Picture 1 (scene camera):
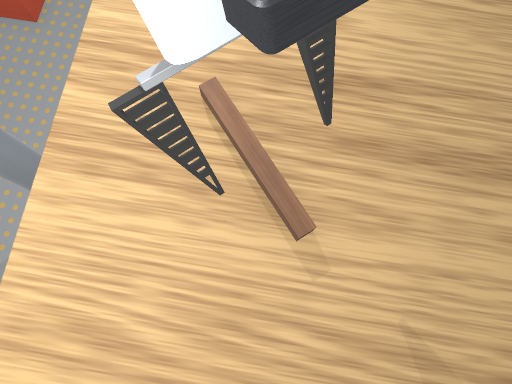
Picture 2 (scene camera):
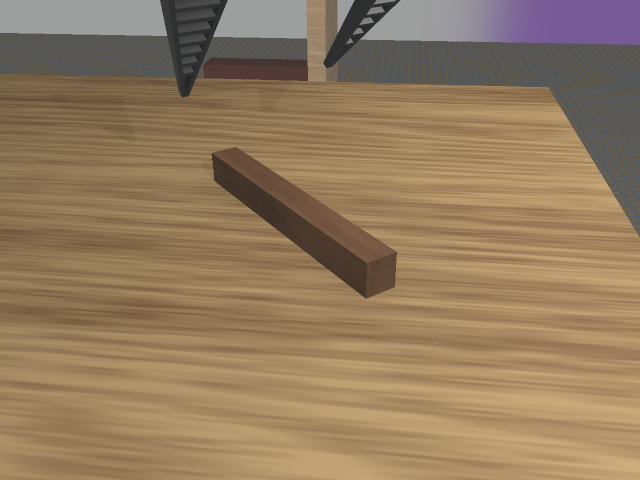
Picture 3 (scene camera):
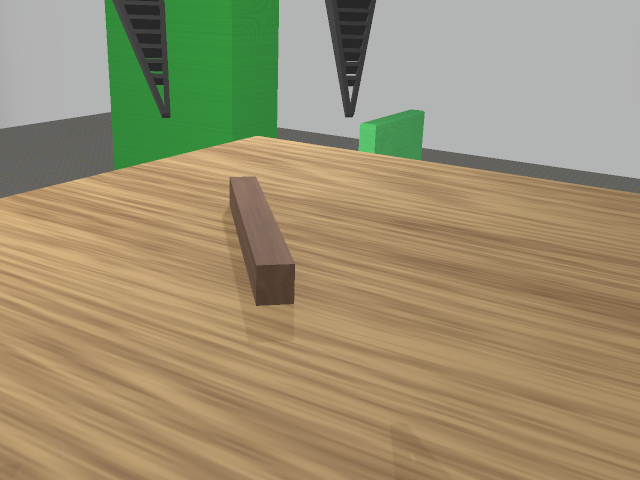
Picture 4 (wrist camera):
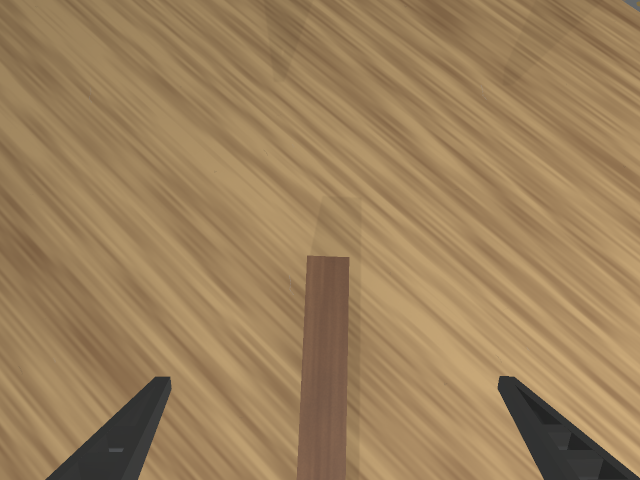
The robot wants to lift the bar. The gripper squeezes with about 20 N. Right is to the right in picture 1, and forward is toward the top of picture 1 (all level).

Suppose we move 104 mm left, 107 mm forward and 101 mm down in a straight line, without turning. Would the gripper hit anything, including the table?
Yes.
